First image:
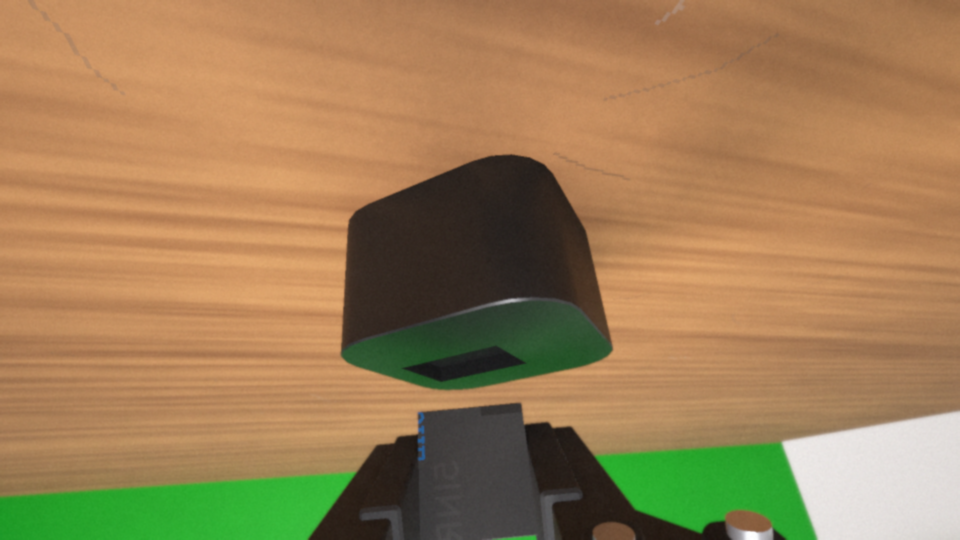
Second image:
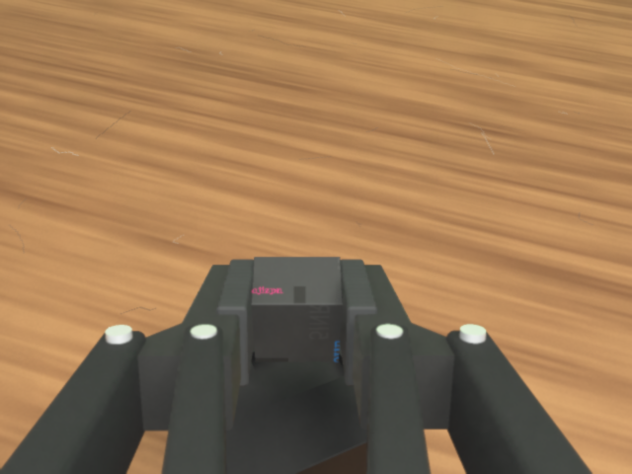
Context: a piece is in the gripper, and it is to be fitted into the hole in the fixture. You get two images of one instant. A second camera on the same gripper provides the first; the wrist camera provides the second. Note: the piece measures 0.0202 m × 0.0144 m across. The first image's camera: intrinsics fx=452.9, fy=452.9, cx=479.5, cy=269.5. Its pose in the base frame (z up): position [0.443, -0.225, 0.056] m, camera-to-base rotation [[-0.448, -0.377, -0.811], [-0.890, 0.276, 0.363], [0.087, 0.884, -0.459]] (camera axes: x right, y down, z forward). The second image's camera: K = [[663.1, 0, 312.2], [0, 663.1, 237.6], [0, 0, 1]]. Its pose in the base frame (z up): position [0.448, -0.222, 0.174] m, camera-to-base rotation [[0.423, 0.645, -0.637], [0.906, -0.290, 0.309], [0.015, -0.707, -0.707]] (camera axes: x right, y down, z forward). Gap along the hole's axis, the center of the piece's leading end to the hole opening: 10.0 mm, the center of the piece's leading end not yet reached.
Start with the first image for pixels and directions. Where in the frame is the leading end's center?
(471, 413)
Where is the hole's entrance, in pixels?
(465, 365)
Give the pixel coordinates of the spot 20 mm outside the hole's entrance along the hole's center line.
(473, 465)
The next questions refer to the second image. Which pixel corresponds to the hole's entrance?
(298, 363)
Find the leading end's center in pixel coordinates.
(296, 338)
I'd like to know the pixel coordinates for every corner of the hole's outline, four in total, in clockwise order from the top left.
(247, 354), (323, 326), (351, 372), (271, 404)
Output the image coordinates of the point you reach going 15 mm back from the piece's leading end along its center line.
(297, 300)
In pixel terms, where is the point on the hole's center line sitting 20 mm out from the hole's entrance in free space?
(298, 315)
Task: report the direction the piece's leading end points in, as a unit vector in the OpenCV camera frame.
[-0.02, 0.70, 0.71]
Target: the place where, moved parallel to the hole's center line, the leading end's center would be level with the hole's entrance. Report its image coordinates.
(297, 361)
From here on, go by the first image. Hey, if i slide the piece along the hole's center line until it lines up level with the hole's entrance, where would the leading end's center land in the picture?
(468, 366)
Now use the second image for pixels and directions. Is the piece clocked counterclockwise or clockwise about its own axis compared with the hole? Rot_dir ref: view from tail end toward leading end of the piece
clockwise
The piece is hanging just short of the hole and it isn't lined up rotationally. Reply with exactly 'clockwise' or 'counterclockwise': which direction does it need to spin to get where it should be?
counterclockwise
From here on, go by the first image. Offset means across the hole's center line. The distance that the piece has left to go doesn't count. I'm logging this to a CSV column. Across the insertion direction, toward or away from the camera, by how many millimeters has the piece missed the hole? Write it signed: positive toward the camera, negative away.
-0.7
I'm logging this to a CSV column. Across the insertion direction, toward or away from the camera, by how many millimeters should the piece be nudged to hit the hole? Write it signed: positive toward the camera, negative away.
0.7
